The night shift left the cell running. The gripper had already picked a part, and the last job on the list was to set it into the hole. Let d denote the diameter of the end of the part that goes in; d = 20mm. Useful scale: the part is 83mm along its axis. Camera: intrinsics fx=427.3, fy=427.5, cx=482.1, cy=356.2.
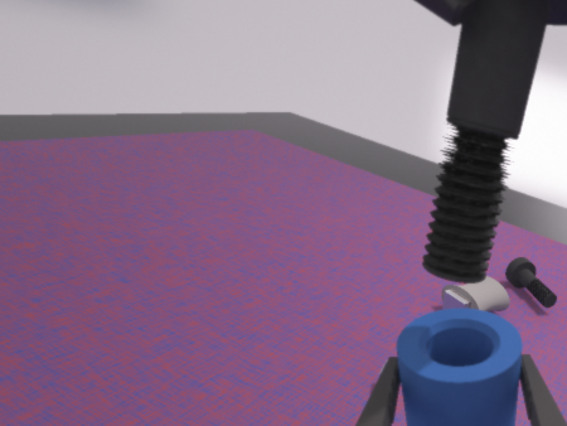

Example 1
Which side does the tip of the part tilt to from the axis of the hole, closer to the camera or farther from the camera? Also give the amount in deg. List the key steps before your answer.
If it were straight, the part would be seen about 63° from end-on
It's seen about 73° from end-on
Its rear end leans 73 - 63 = 10° farther from the camera, so its tip points closer to the camera
Answer: 10° closer

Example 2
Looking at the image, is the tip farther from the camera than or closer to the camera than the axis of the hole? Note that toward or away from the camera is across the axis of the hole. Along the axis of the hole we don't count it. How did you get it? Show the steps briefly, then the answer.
Tip at [454, 271], hole at [459, 340]
Gap along the axis ≈ 16.7 mm
Pushed straight in, it lands at [455, 319]
Its miss has a component of 21.7 px farther from the camera
Scale that way ≈ 1.82 px/mm
Offset = 21.7 / 1.82 = 11.9 mm
Answer: farther

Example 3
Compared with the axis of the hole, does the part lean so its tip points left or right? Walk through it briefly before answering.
Tip at [454, 271]
50 mm back along its center line: [493, 77]
If it were straight, that would be at [448, 70]
The difference has a component of 46.2 px right
At about 4.25 px/mm, that's 46.2 / 4.25 = 10.9 mm
Its rear end leans asin(10.9 / 50) = 13° that way, so its tip points left
Answer: left
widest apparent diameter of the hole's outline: 68 px
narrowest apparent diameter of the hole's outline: 40 px
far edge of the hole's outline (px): [459, 322]
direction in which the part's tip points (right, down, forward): [-0.22, 0.86, 0.46]
